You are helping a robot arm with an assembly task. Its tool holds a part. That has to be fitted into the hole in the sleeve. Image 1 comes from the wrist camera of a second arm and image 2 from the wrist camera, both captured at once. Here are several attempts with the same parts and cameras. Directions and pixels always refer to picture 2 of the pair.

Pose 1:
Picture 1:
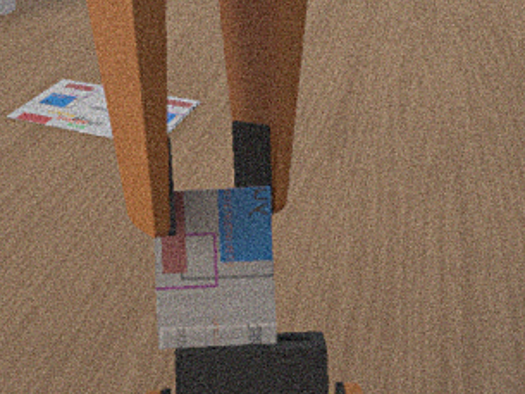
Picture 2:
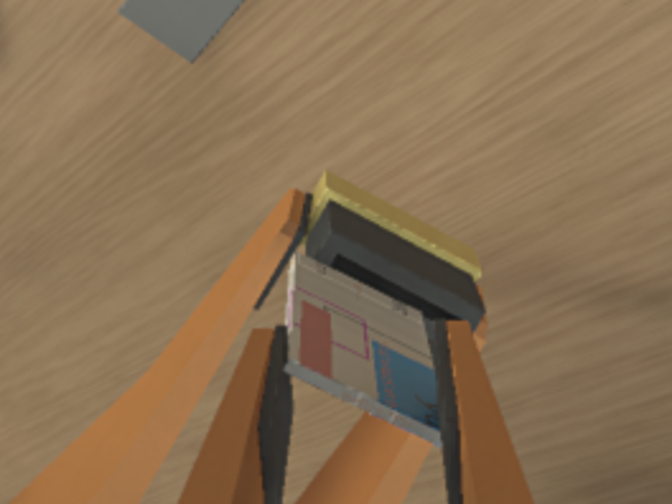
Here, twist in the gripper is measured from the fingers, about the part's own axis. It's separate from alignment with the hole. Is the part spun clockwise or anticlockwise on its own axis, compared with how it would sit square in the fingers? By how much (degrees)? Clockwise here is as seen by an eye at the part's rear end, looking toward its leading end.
31° clockwise
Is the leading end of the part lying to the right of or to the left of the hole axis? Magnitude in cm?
0.67 cm left
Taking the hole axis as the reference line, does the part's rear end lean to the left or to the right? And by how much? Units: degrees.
0°
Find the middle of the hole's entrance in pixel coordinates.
(396, 293)

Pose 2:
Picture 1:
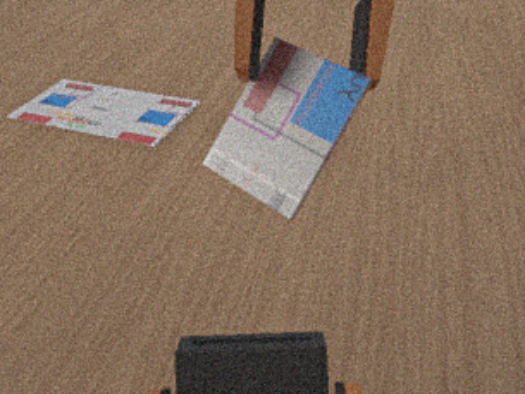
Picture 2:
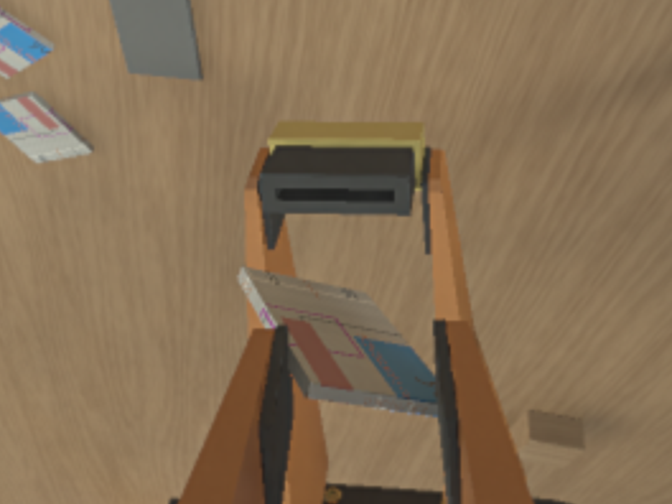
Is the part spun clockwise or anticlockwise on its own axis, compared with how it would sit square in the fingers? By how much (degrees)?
27° clockwise
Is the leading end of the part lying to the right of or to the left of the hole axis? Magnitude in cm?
0.02 cm right
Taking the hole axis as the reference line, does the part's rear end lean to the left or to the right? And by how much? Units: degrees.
29° right
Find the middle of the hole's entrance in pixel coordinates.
(334, 195)

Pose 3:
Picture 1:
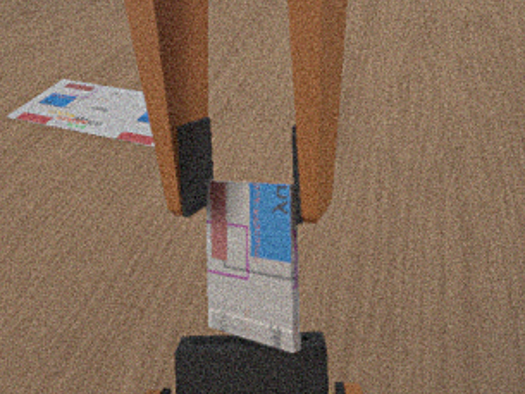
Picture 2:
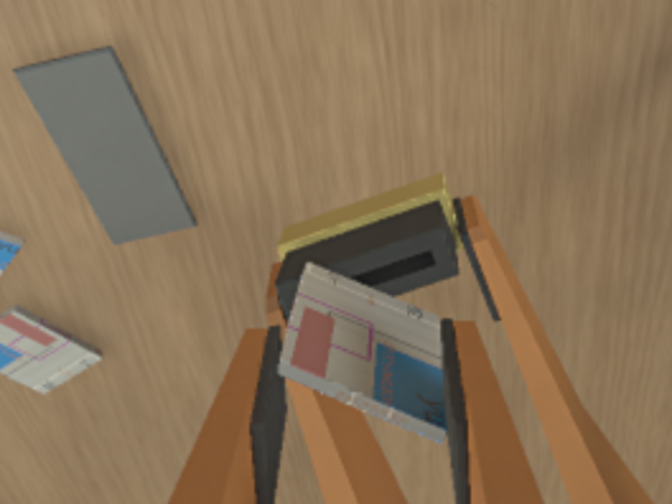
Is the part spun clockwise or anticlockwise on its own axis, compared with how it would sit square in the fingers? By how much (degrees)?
24° clockwise
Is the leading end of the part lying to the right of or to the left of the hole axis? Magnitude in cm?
0.11 cm right
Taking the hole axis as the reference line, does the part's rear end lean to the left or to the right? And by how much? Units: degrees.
1° right
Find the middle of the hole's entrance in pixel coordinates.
(366, 280)

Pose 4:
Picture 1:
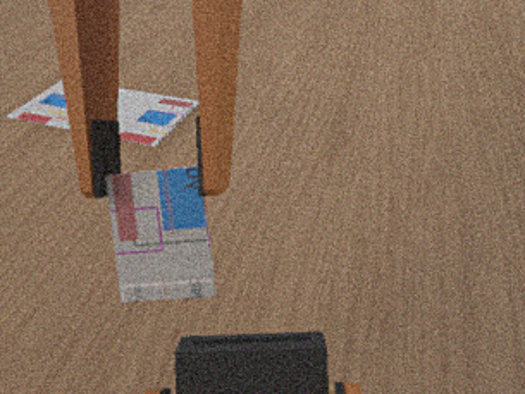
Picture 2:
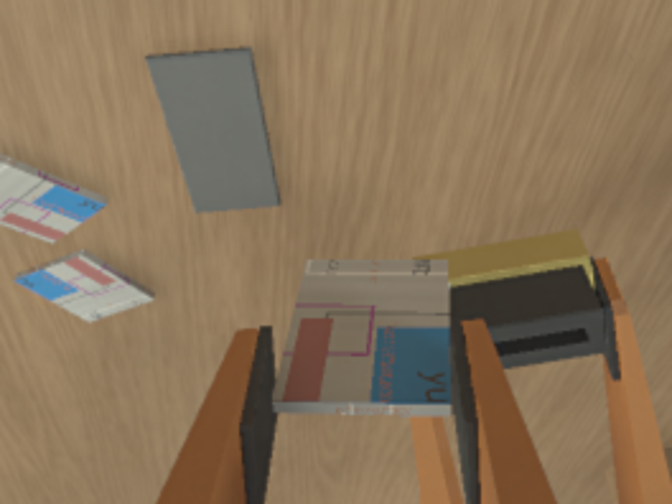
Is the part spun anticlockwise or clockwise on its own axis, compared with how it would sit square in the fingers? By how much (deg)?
0°
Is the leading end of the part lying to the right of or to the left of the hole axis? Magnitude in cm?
2.24 cm left
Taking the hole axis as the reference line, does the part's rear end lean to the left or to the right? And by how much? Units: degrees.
4° left
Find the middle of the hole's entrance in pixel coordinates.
(518, 346)

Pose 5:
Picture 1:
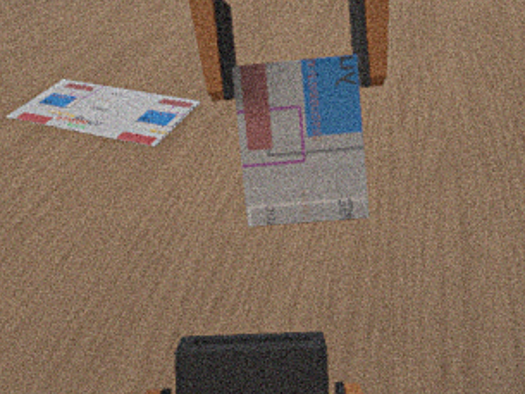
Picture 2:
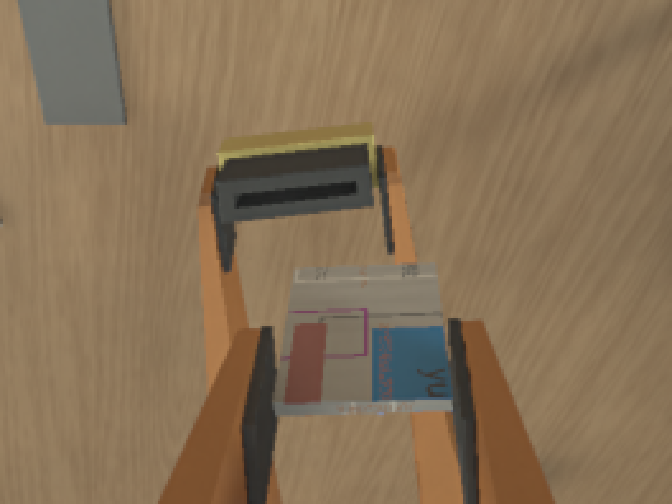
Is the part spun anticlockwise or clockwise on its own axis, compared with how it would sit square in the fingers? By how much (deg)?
0°
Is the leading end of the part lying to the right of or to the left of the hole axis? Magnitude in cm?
1.31 cm right
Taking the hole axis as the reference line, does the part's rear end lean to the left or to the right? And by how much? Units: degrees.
2° left
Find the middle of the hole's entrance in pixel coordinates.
(295, 194)

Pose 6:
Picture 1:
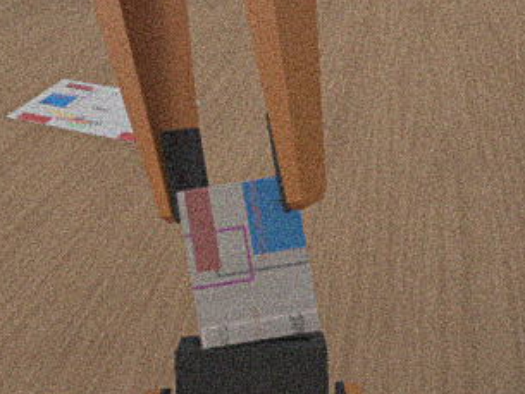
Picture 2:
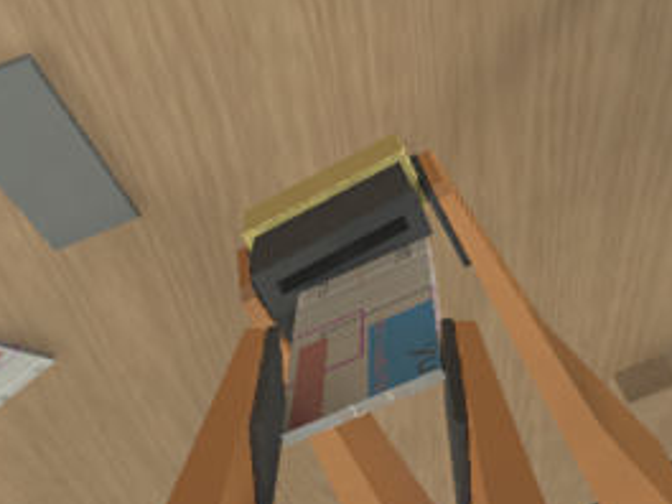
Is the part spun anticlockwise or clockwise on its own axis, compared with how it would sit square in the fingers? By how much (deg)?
23° anticlockwise
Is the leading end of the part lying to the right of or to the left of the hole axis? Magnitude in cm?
0.32 cm right
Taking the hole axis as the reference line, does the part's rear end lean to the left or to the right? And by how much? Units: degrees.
7° left
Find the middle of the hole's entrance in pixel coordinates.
(342, 255)
